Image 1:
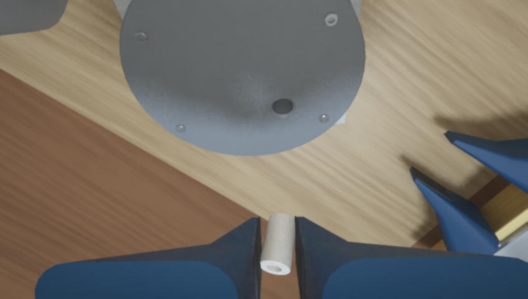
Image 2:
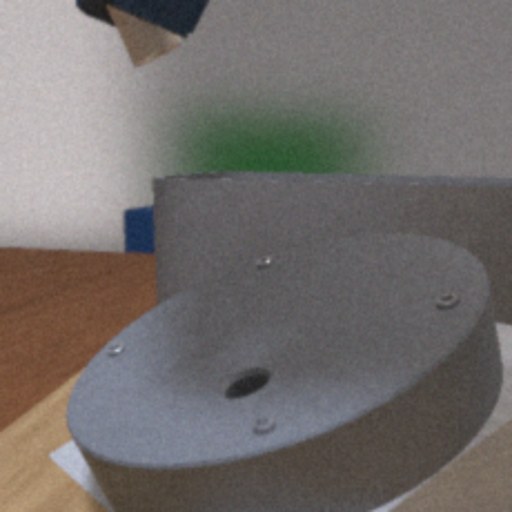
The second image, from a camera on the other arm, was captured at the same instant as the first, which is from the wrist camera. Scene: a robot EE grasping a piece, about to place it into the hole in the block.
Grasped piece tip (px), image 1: (283, 220)
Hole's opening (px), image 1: (282, 108)
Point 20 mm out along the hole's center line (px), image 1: (284, 140)
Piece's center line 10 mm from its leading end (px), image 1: (277, 251)
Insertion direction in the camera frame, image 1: [0.01, -0.76, 0.65]
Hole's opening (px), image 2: (244, 383)
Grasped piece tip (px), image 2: (157, 55)
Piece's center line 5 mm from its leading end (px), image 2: (144, 23)
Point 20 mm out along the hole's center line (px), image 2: (210, 296)
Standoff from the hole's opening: 60.9 mm
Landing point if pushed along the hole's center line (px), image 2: (269, 362)
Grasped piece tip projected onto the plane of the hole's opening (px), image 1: (277, 94)

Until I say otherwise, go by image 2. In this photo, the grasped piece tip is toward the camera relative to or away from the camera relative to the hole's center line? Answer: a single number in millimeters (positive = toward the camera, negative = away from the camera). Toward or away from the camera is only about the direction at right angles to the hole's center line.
-5.0

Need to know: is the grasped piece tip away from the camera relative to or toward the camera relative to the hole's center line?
Away

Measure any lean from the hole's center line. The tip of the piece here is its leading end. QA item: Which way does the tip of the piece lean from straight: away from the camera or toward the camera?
The tip leans 12° toward the camera.

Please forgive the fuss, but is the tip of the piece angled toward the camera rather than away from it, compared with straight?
Yes

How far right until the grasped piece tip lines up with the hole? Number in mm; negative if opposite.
-6.6

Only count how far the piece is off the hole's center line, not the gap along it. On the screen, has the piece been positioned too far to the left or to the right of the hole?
It has been positioned too far to the right.

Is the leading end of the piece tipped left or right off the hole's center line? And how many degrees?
4° right
